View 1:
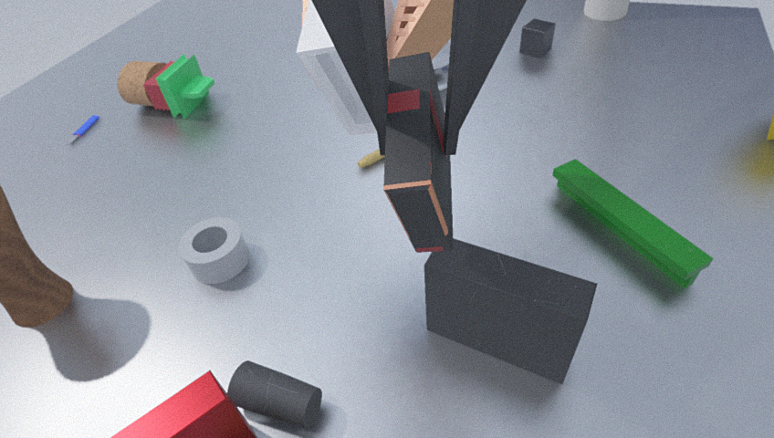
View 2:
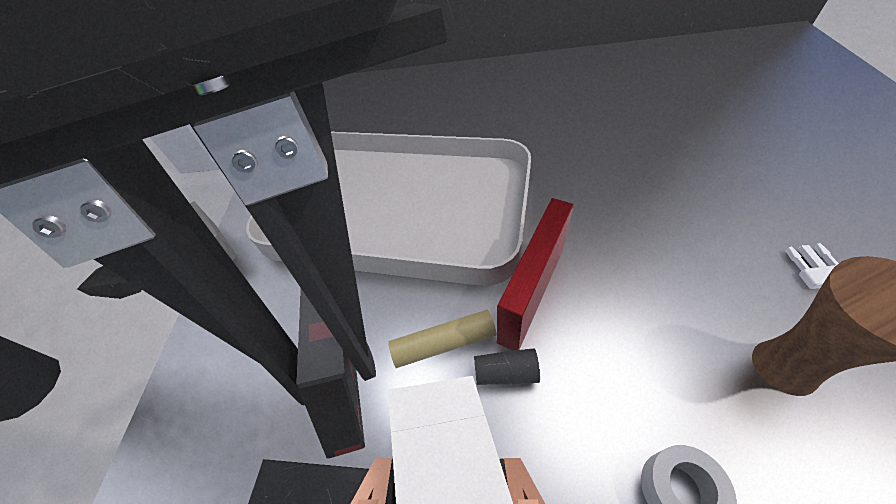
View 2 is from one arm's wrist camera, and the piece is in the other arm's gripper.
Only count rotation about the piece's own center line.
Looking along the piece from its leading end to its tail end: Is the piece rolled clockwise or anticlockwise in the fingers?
Clockwise
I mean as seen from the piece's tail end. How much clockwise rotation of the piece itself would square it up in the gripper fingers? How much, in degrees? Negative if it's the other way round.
12.4
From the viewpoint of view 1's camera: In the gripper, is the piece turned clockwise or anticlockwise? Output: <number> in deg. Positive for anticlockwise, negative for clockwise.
12.4
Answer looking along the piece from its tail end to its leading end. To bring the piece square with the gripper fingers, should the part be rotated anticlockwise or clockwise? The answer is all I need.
Clockwise
